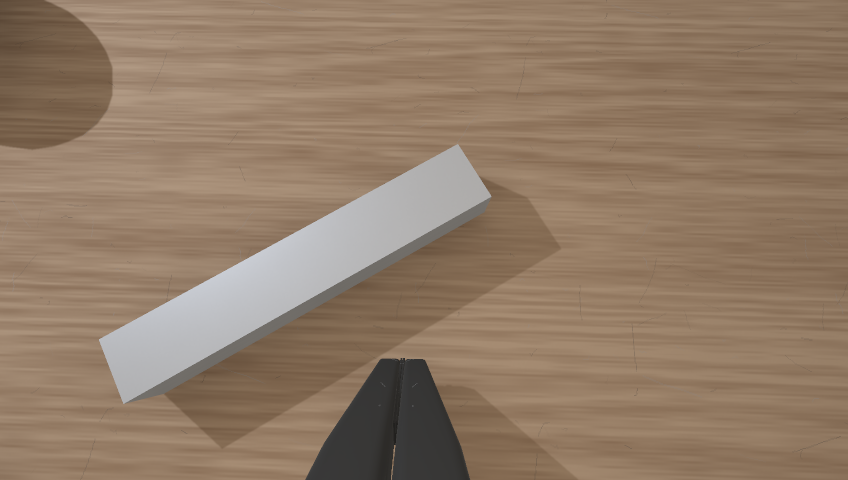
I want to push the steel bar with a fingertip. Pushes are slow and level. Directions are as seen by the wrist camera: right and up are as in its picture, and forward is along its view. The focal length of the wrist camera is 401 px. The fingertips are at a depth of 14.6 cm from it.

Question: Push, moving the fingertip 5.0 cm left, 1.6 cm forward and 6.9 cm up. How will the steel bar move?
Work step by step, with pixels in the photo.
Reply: The push goes from (402, 367) to (281, 184).
In the photo, it goes mostly up.
The center of mass is at (309, 269).
The push's line passes right of the center of mass.
Pushing up, right of the center of mass, turns it counterclockwise.
Answer: It slides, and turns counterclockwise by about 35° (seen from above).

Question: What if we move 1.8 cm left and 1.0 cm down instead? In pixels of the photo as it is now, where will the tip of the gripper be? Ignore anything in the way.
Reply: (354, 394)
